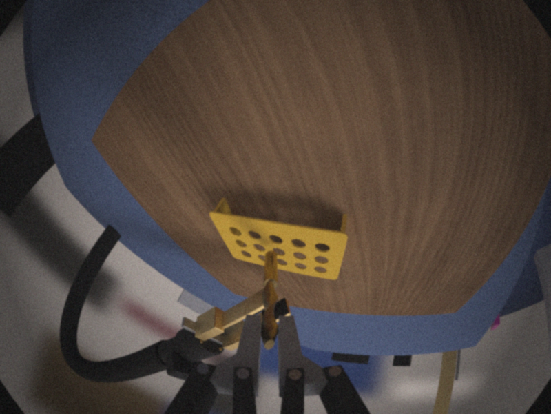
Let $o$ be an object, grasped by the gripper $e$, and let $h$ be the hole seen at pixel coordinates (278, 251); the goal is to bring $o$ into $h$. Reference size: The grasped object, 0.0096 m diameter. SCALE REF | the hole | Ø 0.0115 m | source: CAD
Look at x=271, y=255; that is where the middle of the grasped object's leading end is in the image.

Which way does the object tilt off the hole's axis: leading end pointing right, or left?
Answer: Left
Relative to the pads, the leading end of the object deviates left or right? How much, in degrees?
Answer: 0°
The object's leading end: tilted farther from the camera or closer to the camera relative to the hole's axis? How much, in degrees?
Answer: 32° farther
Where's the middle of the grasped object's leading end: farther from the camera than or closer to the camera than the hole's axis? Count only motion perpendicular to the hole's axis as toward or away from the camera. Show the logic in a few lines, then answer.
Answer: Leading end at x=271, y=255, hole at x=278, y=251
Gap along the axis ≈ 7.7 mm
Pushed straight in, it lands at x=274, y=247
Its miss has a component of 2.8 px closer to the camera
Scale that way ≈ 0.58 px/mm
Offset = 2.8 / 0.58 = 4.8 mm
Answer: Closer
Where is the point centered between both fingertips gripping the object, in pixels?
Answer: x=269, y=326
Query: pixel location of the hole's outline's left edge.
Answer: x=272, y=249
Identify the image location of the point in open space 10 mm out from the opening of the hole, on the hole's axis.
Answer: x=274, y=262
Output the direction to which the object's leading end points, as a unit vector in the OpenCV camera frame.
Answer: [0.00, -0.33, 0.94]
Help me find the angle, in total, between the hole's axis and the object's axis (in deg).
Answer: 34
